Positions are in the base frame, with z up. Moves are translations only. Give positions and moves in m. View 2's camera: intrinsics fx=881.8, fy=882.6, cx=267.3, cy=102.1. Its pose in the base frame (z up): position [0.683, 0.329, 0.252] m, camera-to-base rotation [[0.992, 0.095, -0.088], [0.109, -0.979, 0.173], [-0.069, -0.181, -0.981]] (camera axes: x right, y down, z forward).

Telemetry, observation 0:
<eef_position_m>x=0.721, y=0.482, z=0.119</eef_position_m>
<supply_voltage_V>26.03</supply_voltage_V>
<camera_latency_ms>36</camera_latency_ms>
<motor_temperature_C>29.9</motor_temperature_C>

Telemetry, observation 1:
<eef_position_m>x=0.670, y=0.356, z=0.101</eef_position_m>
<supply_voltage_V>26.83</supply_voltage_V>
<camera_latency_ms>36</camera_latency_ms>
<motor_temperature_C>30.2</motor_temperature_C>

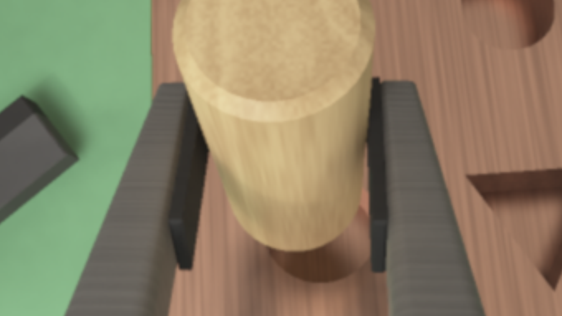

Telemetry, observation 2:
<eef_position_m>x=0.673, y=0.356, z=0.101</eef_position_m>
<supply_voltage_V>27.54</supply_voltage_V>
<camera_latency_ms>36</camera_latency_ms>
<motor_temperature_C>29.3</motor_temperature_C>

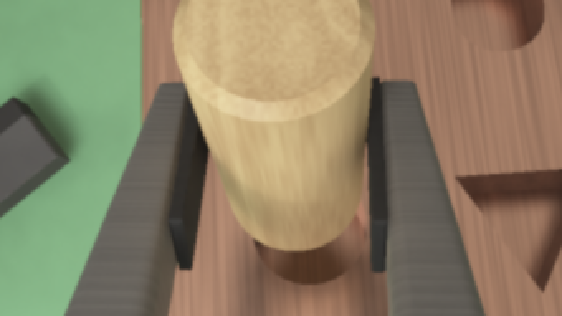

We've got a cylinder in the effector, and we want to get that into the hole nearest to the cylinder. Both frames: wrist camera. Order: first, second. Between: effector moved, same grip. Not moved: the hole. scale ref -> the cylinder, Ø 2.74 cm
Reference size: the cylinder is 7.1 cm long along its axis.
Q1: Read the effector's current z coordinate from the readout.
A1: 0.101
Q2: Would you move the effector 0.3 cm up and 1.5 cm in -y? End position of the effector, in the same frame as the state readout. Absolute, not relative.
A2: x=0.673, y=0.341, z=0.104
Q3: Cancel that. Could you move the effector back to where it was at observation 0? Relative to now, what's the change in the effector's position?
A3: x=0.048, y=0.126, z=0.018
